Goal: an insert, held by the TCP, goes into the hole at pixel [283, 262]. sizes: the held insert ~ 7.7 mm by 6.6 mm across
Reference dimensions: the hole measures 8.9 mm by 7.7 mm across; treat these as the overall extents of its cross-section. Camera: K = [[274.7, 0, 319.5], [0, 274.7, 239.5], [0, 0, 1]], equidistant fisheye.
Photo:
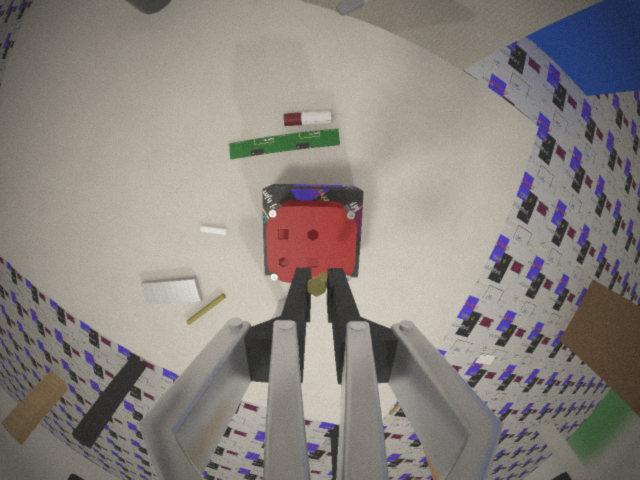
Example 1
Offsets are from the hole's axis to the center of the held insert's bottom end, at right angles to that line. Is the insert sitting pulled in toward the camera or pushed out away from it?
Pulled in toward the camera, 9.9 mm.
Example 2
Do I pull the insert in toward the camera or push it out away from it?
Push it out away from the camera, 9.9 mm.
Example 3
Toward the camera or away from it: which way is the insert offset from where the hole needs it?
Toward
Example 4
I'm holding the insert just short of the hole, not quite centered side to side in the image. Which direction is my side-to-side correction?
Leftward.
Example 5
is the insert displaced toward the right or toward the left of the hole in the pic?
toward the right
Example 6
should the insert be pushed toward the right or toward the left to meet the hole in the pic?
toward the left
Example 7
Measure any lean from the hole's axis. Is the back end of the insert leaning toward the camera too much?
Yes
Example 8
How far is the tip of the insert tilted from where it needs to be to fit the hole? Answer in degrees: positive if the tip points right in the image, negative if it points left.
+6.3°
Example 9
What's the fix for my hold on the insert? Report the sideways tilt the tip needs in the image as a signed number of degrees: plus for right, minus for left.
-6.3°
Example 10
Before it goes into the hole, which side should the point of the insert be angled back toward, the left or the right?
It should be angled back toward the left.
